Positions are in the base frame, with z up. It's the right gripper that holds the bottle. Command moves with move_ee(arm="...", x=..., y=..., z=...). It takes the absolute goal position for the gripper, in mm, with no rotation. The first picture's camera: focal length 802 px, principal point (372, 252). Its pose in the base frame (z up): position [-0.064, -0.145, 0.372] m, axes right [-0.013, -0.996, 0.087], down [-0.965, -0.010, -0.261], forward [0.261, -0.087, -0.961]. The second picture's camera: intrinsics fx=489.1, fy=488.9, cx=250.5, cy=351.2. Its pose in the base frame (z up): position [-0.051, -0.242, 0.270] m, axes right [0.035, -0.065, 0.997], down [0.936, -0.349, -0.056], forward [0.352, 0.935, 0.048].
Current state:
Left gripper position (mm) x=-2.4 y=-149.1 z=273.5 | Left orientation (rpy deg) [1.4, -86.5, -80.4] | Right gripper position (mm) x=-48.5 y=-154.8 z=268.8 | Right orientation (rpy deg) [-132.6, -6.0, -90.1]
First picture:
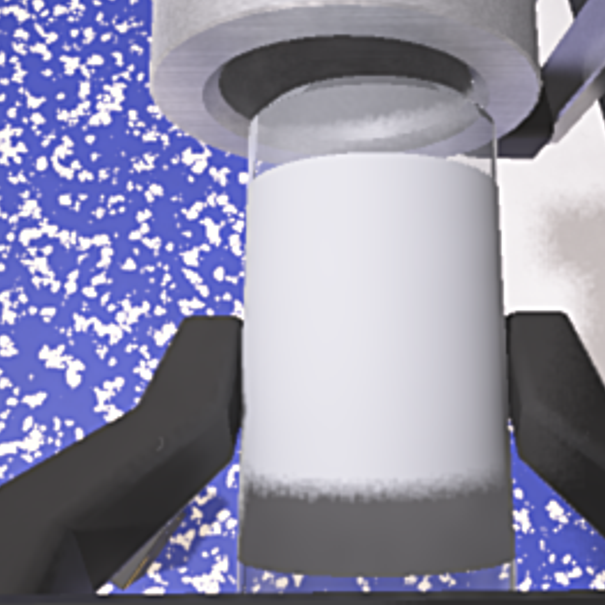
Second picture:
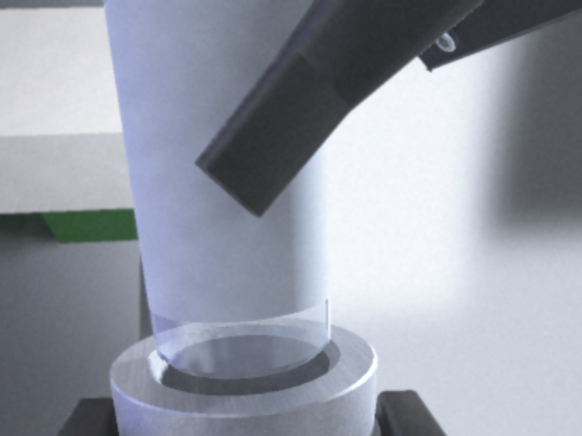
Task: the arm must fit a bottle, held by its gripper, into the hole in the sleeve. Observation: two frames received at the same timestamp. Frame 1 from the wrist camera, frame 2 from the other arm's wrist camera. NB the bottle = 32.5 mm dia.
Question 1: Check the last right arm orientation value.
[-132.6, -6.0, -90.1]

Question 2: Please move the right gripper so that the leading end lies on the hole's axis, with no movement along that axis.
move_ee(arm="right", x=-48.5, y=-151.4, z=268.6)
